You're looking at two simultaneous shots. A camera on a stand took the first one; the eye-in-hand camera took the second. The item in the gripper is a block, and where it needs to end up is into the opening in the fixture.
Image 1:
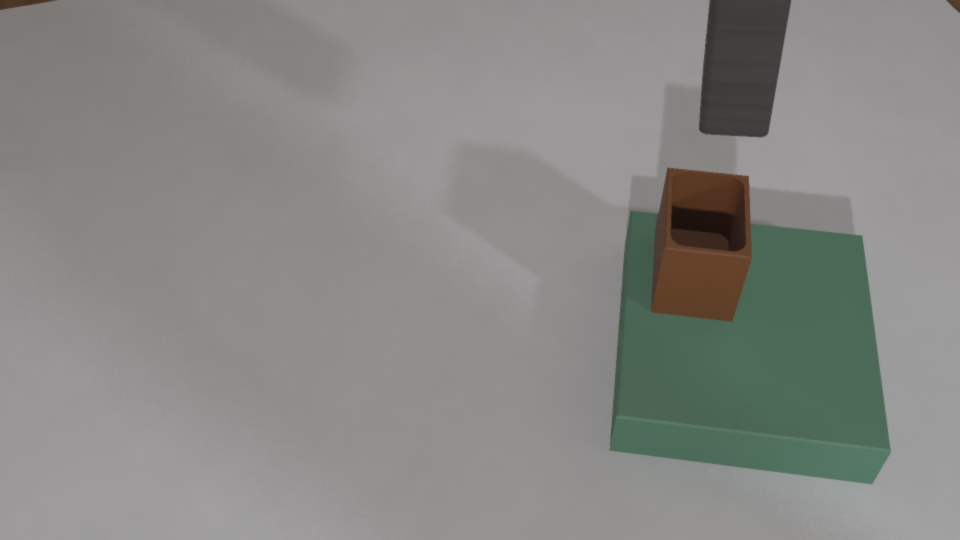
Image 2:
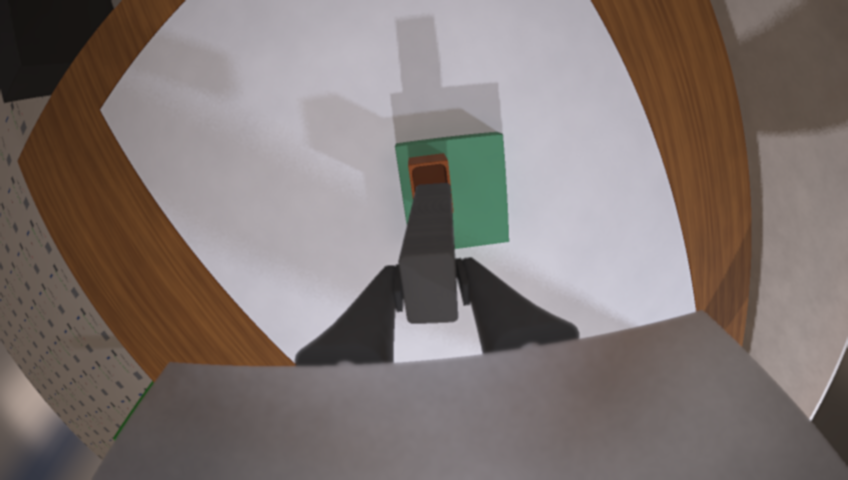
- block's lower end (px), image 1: (734, 101)
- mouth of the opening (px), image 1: (708, 210)
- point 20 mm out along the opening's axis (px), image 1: (720, 158)
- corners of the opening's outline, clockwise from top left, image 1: (672, 170), (744, 178), (746, 252), (670, 244)
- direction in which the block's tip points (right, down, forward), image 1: [0.09, 0.62, 0.78]
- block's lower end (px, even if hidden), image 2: (435, 208)
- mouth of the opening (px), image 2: (431, 189)
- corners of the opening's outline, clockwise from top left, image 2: (410, 167), (445, 162), (451, 210), (417, 214)
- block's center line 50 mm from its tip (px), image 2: (431, 257)
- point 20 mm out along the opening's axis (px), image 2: (433, 198)
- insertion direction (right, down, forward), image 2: [-0.03, -0.38, 0.92]
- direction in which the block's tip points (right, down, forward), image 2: [0.05, -0.43, 0.90]
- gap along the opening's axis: 39.6 mm
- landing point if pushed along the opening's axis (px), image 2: (431, 189)
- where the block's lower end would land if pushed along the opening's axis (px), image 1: (707, 210)
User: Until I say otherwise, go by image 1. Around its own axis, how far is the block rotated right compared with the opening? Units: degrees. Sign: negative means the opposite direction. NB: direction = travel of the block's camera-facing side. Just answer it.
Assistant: -1.9
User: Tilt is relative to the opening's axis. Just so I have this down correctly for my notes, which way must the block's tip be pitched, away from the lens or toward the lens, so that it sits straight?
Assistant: Toward
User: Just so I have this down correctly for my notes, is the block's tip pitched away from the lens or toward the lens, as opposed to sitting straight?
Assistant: Away
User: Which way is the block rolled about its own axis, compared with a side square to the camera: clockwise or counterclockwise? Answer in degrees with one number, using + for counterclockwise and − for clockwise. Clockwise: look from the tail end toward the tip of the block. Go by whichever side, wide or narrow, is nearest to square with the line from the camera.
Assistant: 3.6
